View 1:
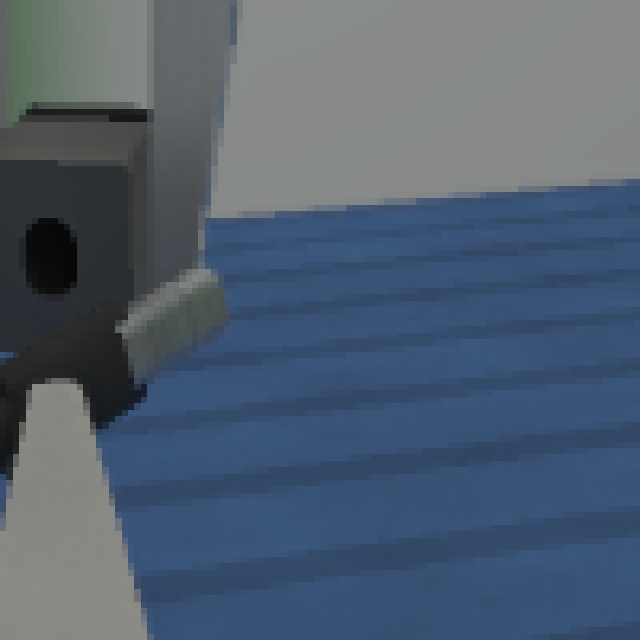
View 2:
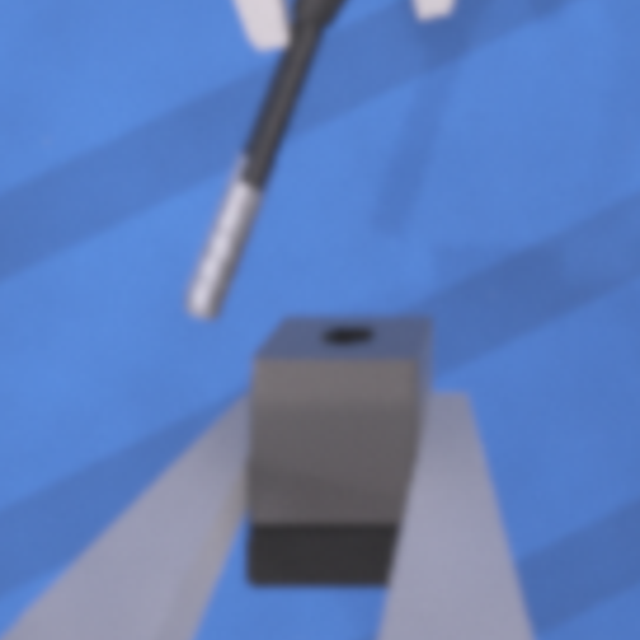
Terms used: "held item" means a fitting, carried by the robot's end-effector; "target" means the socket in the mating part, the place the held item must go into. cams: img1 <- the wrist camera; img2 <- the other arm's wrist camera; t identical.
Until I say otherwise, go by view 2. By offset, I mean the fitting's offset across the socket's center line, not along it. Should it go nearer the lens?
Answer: Yes
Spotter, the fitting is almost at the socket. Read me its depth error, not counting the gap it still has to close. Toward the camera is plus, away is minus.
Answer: -6.3 mm
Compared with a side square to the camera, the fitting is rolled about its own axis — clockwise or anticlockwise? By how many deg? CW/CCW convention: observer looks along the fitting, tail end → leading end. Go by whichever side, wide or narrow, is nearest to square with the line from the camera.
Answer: Unclear from this view: probably between 20° clockwise and 14° anticlockwise. A closer look or another angle would help.
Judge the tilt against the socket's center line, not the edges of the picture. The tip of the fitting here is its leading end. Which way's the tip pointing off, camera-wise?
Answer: Away from the camera.
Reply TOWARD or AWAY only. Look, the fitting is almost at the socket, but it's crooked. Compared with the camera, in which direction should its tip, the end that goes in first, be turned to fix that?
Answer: TOWARD
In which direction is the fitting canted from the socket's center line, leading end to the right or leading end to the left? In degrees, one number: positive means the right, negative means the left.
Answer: -19
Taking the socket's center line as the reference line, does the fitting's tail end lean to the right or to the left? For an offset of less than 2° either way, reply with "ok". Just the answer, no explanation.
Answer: Right
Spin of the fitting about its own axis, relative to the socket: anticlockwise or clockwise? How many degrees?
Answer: Anticlockwise, 17°
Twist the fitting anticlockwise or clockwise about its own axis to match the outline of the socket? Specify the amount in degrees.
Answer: Clockwise, 17°
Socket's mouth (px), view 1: (50, 258)
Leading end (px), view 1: (207, 300)
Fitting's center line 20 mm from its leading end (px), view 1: (106, 363)
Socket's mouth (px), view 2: (347, 335)
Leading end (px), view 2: (200, 307)
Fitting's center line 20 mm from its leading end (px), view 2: (260, 151)
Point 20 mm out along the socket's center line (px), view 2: (351, 165)
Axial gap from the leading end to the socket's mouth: 2.6 mm
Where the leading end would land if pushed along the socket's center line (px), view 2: (200, 329)
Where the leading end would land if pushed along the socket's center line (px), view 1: (212, 291)
